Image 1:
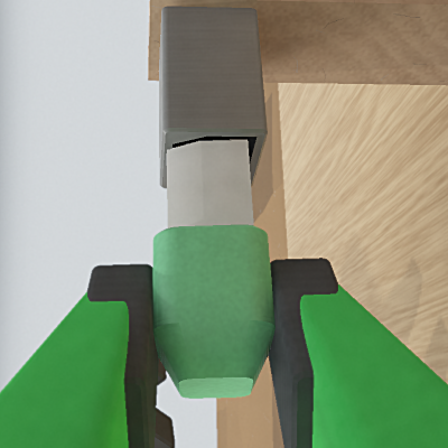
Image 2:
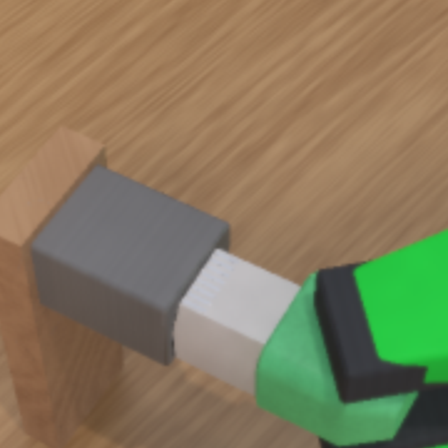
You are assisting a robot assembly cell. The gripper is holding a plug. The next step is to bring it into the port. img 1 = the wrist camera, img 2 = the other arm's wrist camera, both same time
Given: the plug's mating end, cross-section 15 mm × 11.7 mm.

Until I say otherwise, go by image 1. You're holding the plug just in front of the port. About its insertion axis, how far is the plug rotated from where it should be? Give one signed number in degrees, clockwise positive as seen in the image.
-5°
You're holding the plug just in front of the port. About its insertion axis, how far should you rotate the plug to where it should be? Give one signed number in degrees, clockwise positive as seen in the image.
+5°
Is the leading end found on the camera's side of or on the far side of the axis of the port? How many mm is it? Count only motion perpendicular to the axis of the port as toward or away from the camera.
far side, 0.4 mm
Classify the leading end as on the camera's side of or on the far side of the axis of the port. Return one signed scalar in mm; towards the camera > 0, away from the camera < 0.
-0.4
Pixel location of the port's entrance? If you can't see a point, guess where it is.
(210, 162)
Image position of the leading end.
(206, 165)
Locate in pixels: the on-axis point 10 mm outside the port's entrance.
(213, 222)
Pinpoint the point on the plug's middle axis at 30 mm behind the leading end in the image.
(214, 363)
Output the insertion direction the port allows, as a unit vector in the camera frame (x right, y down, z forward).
[-0.03, -0.86, 0.50]
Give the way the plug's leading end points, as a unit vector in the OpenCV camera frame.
[-0.03, -0.86, 0.51]
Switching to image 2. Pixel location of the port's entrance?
(199, 296)
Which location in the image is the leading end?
(198, 297)
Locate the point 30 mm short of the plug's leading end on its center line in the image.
(389, 387)
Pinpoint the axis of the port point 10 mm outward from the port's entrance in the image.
(260, 325)
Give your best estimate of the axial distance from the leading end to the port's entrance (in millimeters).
0.2 mm
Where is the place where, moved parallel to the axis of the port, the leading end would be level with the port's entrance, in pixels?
(197, 296)
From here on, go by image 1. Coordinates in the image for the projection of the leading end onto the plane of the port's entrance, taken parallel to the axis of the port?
(206, 163)
